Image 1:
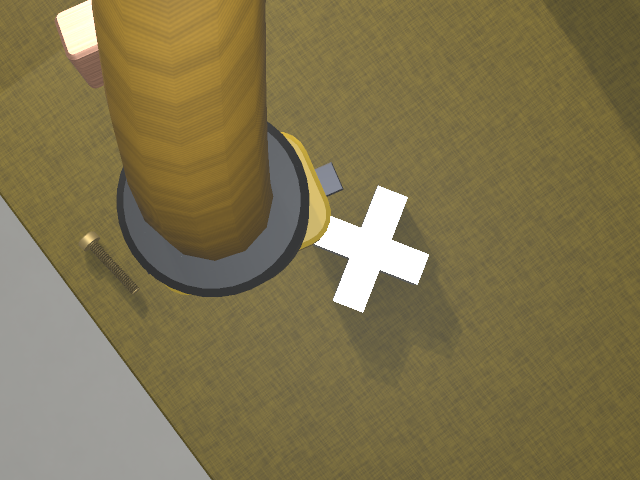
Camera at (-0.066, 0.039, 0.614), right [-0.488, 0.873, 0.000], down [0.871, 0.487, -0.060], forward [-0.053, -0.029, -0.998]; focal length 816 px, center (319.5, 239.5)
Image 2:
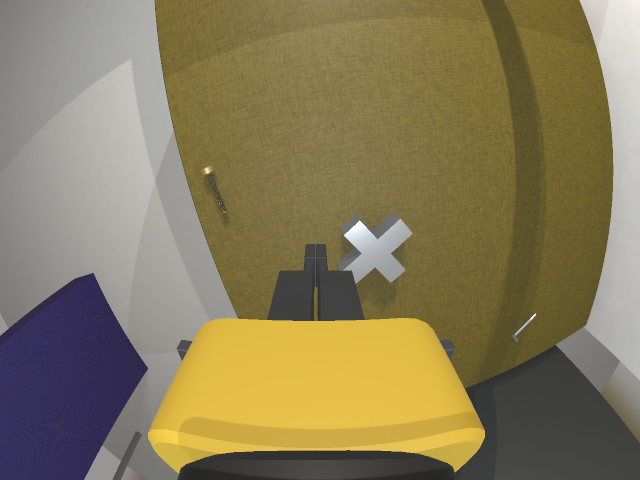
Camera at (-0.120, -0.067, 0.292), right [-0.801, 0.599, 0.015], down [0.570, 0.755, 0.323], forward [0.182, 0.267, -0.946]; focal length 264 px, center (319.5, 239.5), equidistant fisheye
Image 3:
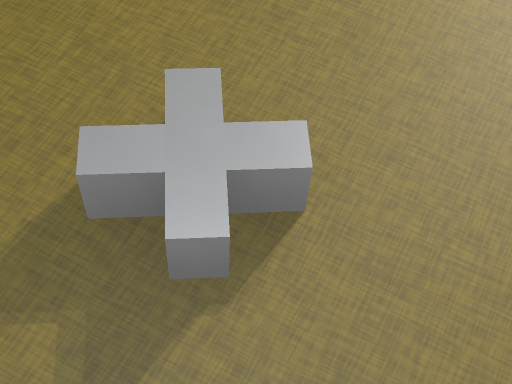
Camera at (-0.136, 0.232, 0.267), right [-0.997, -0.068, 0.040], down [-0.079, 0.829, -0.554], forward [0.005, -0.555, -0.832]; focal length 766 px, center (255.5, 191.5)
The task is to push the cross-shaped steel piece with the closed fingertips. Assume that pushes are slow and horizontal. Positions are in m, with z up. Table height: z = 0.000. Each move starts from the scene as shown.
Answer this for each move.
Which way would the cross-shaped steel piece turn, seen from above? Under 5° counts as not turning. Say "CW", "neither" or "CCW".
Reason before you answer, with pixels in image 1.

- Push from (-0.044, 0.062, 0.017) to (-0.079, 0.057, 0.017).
Center of mass: (369, 249)
Path: (333, 331) to (350, 286)
Looking along the push, its line passes 0.003 m left of the center of mass.
That leaves almost no lever to turn it.
Answer: neither

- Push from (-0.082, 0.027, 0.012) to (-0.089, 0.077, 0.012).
Center of mass: (369, 249)
Path: (316, 262) to (380, 287)
Looking along the push, its line passes 0.023 m right of the center of mass.
Pushing on the right turns it counterclockwise.
Answer: CCW

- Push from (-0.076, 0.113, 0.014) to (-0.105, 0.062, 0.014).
Center of mass: (369, 249)
Path: (414, 328) to (372, 259)
Looking along the push, its line passes 0.001 m left of the center of mass.
That leaves almost no lever to turn it.
Answer: neither

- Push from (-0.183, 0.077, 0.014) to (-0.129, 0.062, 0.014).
Center of mass: (369, 249)
Path: (441, 177) to (388, 230)
The line of the push goes through the center of mass.
The fingertip meets that side 67° from head-on, so it slides along it, and the force ends up right of the center of mass.
That turns it counterclockwise.
Answer: CCW

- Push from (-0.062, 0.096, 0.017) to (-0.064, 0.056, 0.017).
Center of mass: (369, 249)
Path: (385, 333) to (338, 303)
Looking along the push, its line passes 0.045 m left of the center of mass.
Pushing on the left turns it clockwise.
Answer: CW

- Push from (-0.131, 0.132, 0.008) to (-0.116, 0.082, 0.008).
Center of mass: (369, 249)
Path: (471, 275) to (403, 258)
The line of the push goes through the center of mass.
That leaves almost no lever to turn it.
Answer: neither

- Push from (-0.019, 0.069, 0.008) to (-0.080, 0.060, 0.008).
Center of mass: (369, 249)
Path: (323, 365) to (354, 287)
The line of the push goes through the center of mass.
That leaves almost no lever to turn it.
Answer: neither
